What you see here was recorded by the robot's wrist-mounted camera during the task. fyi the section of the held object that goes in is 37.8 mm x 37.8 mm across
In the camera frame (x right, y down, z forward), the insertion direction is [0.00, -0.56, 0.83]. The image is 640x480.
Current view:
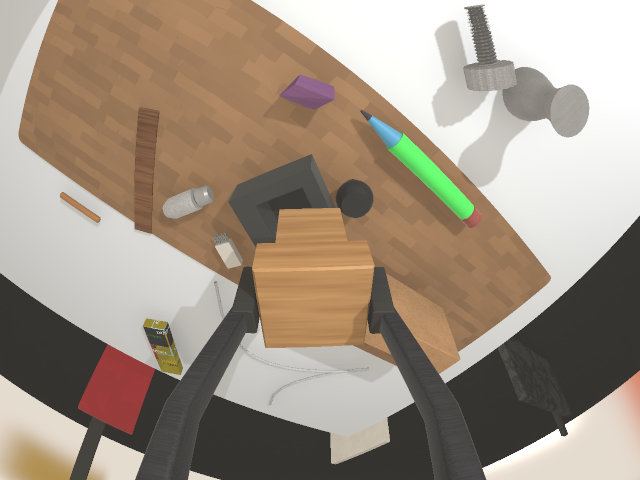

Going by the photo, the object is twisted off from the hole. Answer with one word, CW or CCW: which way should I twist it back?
CCW
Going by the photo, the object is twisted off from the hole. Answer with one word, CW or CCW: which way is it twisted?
CW
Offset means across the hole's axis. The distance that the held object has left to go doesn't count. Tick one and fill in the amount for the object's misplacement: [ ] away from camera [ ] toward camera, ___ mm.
Toward camera, 10.9 mm
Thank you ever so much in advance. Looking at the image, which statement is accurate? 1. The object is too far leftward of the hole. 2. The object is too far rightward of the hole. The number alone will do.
2
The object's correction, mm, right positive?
-16.2 mm
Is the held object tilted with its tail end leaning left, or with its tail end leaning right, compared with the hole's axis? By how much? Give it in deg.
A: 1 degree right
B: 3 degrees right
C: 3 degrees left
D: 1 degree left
B
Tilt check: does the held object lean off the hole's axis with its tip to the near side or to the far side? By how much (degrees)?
2 degrees to the far side
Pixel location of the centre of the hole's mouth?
[288, 218]
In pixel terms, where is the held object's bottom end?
[310, 234]
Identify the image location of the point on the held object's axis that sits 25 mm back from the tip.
[311, 256]
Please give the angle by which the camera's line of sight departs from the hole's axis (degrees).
31
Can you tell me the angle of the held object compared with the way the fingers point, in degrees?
4
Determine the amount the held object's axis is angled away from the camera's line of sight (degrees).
31
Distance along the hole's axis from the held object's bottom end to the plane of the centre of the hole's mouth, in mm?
35.6 mm
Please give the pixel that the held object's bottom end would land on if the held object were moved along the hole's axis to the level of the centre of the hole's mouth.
[311, 208]
